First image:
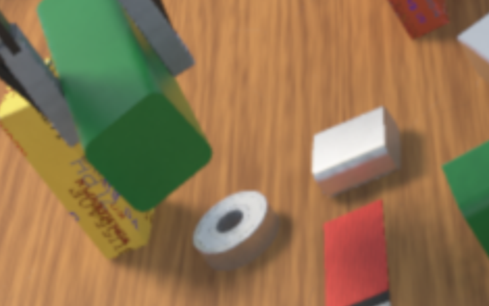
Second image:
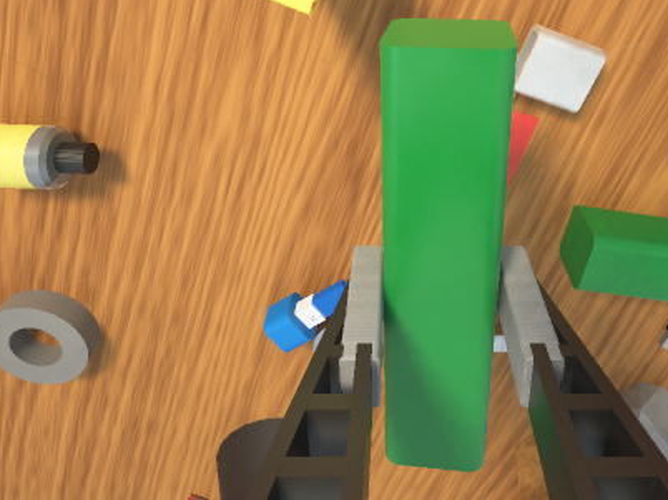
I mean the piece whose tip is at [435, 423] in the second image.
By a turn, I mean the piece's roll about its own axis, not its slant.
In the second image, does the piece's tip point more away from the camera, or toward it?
Away
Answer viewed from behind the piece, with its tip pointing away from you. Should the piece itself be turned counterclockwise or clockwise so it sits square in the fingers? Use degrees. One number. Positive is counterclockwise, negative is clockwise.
6
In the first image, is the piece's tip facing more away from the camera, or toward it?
Toward
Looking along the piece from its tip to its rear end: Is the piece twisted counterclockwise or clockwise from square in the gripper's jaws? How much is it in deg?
Counterclockwise, 6°
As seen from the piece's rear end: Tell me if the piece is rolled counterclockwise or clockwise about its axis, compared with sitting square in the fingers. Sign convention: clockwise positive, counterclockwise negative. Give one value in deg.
6
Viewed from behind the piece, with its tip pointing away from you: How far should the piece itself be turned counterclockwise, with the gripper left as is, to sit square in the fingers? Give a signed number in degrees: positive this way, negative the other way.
6
